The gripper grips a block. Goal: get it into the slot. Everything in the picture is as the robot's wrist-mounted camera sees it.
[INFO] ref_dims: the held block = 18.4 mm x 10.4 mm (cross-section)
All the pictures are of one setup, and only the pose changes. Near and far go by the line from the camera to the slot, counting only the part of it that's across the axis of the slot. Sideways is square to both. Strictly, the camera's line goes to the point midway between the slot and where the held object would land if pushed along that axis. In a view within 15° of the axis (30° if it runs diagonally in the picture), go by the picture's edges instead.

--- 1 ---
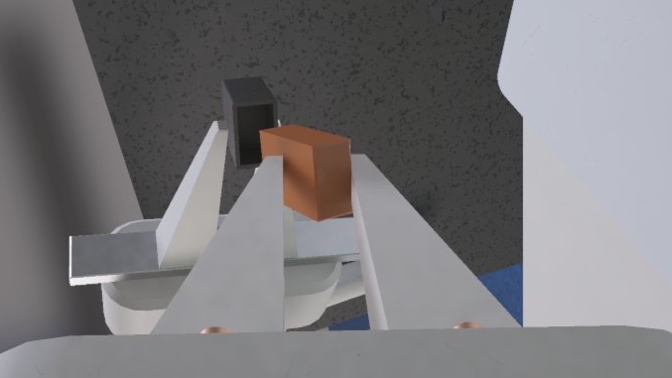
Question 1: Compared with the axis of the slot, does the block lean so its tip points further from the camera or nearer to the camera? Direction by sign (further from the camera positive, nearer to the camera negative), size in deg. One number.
+2

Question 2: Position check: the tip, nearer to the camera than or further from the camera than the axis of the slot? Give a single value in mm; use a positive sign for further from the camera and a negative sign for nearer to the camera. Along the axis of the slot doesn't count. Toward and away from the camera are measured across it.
-1.2

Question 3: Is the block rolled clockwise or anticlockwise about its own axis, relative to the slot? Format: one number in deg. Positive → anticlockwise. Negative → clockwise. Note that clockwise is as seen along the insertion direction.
0

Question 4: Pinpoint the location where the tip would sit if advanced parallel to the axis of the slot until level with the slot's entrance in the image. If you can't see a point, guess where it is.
(261, 128)

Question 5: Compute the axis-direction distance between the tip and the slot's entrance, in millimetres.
26.7

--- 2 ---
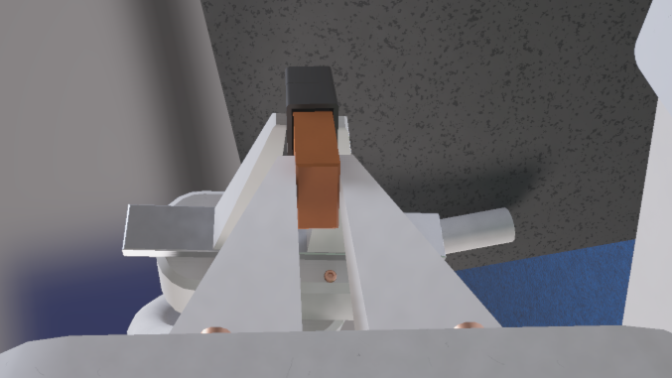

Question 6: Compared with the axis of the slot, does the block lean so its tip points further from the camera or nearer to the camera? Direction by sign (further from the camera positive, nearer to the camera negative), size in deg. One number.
0

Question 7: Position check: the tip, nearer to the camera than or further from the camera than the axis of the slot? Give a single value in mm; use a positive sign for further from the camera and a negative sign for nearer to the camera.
-0.1

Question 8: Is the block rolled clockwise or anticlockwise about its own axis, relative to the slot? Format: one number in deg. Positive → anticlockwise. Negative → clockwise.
0

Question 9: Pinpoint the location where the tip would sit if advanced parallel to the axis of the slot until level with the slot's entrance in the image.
(312, 140)

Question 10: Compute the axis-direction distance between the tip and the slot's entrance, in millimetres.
0.6

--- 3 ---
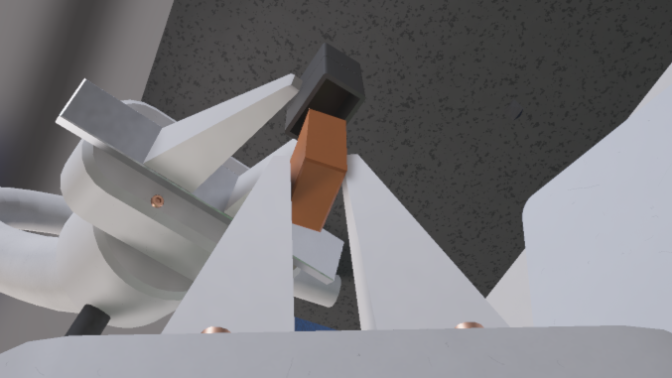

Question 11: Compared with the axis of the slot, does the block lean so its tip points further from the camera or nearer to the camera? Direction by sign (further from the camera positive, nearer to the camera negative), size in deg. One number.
0

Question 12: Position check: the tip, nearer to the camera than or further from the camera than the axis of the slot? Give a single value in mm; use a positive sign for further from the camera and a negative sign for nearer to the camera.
+4.1

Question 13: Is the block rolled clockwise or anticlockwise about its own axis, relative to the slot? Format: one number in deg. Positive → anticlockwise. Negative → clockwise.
+13

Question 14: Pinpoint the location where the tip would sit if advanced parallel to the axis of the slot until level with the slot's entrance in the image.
(316, 128)

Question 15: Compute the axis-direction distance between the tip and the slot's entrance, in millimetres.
9.2

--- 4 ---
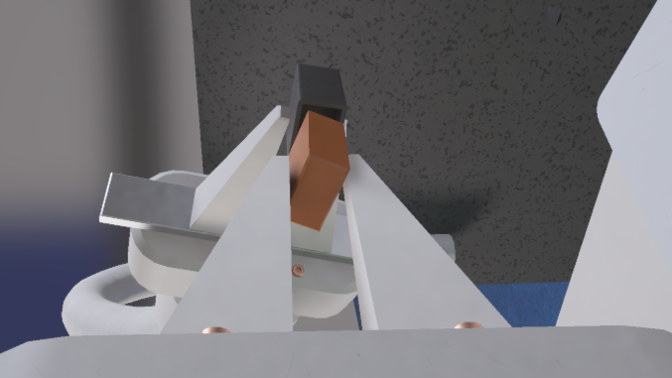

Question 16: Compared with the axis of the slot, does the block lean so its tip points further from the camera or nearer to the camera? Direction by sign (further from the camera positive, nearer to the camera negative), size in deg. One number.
+4

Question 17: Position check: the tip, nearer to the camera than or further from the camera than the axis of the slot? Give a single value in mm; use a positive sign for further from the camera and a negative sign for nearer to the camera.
-2.0

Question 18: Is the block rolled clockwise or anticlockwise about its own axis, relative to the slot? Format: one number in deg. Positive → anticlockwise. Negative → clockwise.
-13

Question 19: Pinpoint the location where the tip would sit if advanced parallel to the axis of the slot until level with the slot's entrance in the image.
(311, 131)

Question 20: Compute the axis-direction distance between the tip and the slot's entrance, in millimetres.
8.3
